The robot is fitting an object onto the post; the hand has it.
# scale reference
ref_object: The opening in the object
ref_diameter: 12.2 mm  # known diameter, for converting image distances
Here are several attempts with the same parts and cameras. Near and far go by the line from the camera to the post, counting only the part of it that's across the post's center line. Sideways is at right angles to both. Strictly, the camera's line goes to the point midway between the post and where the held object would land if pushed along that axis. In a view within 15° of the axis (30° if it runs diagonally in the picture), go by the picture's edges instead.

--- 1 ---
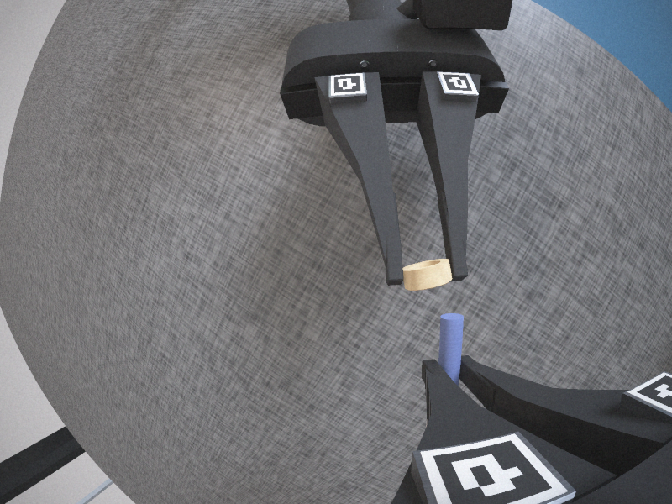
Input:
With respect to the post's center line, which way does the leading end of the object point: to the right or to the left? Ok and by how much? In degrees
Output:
10° right

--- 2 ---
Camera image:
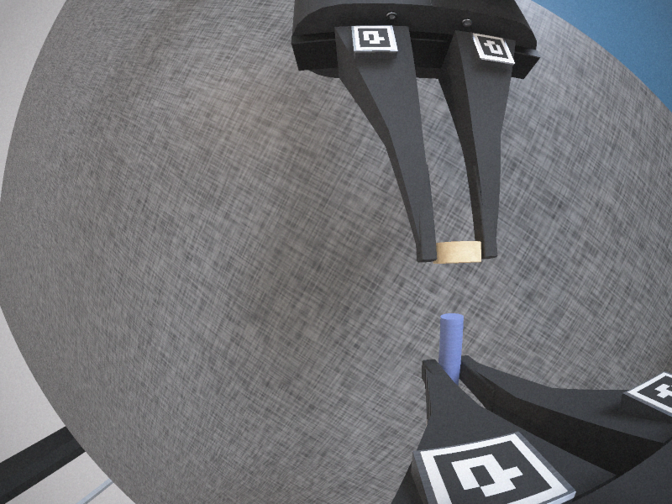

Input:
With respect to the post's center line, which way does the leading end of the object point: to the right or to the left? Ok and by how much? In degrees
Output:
1° right

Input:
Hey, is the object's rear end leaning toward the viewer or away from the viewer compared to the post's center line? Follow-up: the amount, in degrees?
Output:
5° away

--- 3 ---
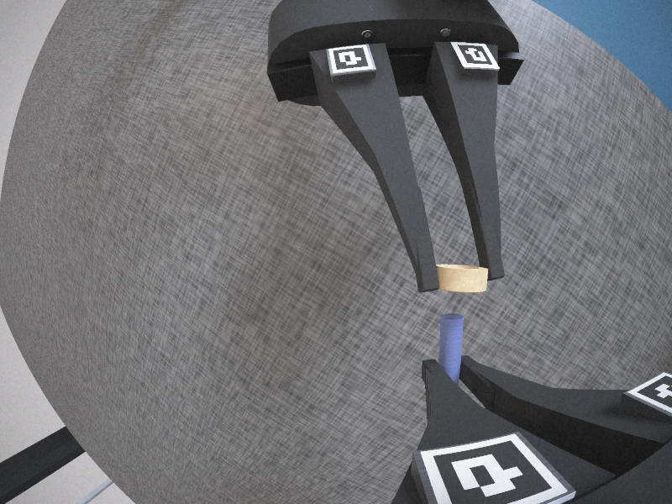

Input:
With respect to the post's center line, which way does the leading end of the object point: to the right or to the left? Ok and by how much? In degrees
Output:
5° left

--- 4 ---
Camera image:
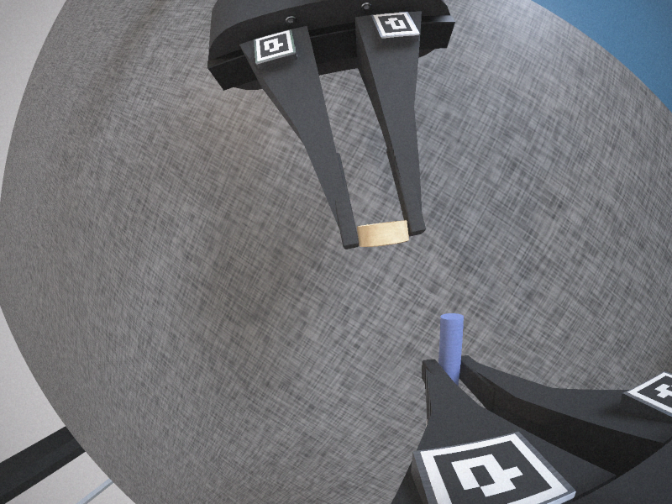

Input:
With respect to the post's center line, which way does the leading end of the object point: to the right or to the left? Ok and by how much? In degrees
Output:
4° right

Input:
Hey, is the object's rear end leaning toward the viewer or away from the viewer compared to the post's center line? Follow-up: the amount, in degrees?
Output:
4° toward

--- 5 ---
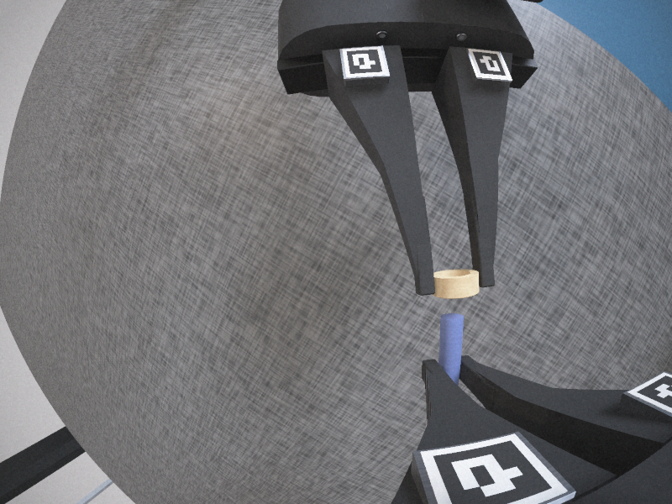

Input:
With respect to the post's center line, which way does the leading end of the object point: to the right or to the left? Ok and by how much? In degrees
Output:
2° right

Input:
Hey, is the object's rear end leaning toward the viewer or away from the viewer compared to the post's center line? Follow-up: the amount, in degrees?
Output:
3° toward

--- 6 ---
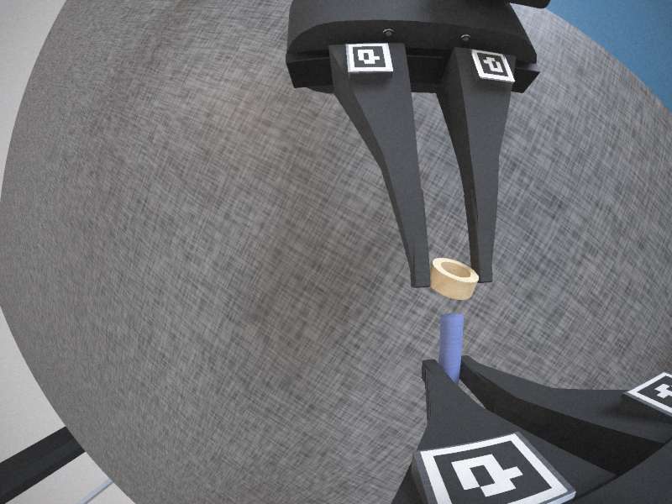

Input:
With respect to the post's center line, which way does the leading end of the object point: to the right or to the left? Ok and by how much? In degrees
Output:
20° left

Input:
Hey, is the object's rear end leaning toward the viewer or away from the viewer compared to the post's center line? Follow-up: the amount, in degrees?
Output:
15° toward

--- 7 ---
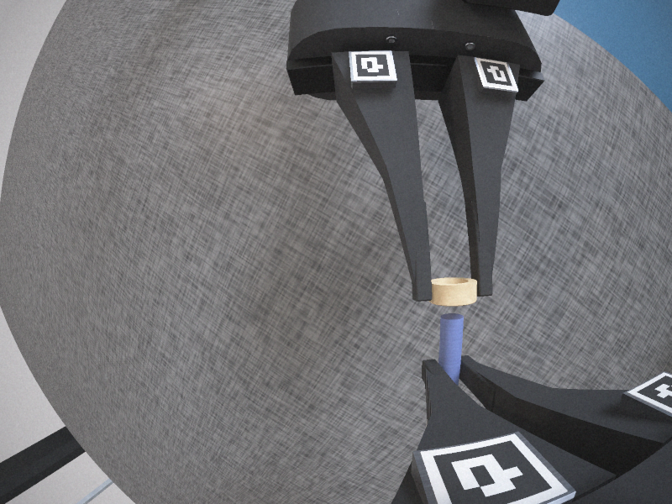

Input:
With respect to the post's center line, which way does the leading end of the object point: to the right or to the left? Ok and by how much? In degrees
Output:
0°

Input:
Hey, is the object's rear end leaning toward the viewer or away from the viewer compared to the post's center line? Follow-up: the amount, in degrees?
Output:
0°

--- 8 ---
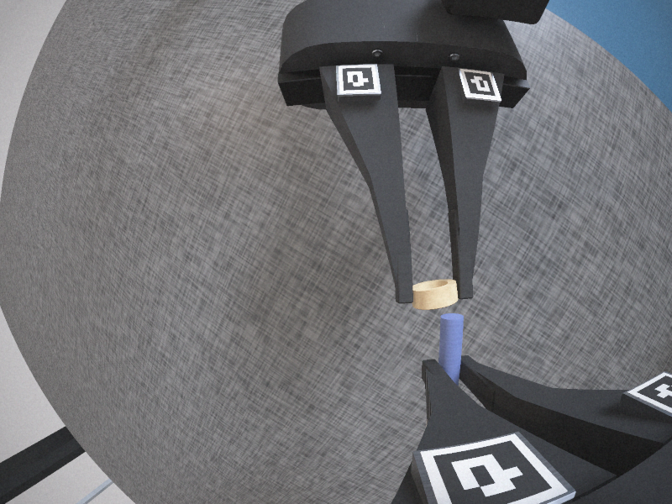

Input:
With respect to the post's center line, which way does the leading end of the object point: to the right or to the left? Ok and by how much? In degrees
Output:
7° right
